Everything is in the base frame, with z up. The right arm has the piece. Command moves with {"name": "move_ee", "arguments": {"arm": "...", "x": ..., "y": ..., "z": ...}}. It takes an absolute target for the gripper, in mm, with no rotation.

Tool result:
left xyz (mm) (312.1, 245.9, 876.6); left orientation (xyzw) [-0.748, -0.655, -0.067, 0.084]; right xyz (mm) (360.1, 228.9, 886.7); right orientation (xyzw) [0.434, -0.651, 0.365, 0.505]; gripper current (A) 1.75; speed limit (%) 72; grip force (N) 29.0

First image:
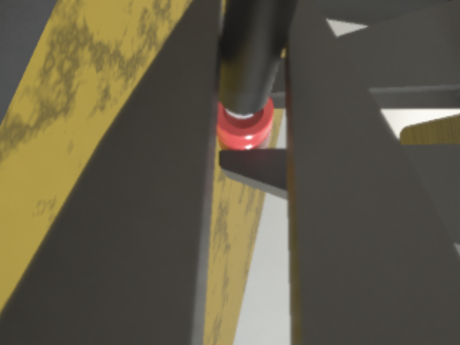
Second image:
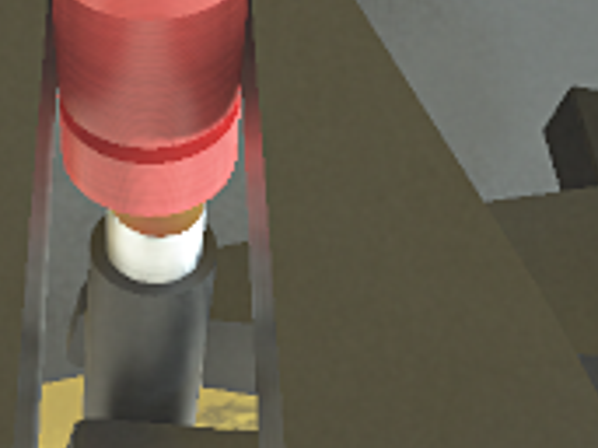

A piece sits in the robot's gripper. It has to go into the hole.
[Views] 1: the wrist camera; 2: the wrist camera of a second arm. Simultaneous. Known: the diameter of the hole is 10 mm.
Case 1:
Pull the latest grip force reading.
29.0 N
